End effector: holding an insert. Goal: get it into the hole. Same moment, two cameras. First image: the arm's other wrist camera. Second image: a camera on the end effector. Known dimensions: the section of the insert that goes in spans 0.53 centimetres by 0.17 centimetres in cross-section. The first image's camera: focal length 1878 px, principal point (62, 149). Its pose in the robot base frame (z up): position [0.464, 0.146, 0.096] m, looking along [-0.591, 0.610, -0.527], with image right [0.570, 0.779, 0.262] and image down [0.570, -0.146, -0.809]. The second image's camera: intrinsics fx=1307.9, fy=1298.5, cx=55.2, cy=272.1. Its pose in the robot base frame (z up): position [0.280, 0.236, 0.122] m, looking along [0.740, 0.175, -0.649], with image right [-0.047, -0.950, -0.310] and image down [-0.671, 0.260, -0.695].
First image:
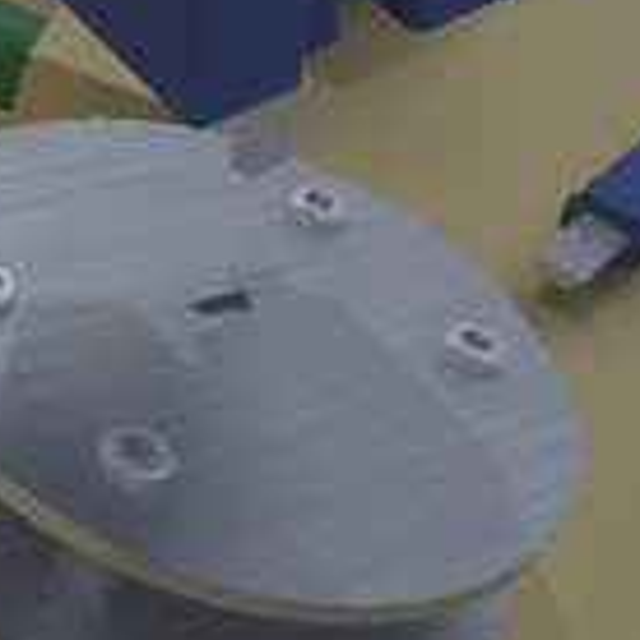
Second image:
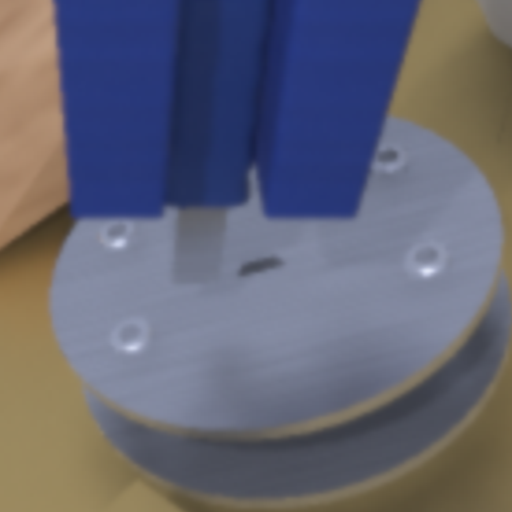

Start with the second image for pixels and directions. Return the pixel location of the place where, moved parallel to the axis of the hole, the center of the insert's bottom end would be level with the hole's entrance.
(209, 320)
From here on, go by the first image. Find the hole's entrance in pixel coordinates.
(224, 305)
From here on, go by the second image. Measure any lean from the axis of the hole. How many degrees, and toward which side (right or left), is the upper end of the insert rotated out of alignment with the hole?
18° to the right
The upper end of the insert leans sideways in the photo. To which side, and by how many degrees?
Right, 18°
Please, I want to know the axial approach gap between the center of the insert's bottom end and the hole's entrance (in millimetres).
7 mm
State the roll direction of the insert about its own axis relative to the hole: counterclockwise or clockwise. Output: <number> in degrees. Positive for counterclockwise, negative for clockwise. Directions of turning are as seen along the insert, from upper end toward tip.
0
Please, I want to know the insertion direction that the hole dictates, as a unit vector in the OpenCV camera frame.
[0.31, 0.69, 0.65]
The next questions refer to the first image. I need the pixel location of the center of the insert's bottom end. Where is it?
(264, 163)
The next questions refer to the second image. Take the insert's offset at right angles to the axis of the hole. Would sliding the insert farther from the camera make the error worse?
No
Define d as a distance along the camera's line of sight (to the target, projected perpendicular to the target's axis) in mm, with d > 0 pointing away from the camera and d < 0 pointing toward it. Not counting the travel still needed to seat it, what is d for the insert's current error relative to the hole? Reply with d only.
-6
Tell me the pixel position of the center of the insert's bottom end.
(194, 278)
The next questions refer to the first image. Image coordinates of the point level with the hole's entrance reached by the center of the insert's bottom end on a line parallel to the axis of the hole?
(235, 235)
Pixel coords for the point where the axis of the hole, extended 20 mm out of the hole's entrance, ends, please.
(312, 88)
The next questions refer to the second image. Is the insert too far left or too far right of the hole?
left
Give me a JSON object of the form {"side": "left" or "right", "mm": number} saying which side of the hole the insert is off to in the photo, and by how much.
{"side": "left", "mm": 8}
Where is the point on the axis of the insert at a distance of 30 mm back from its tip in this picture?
(216, 53)
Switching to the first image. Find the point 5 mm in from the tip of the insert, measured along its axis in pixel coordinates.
(269, 115)
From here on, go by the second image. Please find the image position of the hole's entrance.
(259, 265)
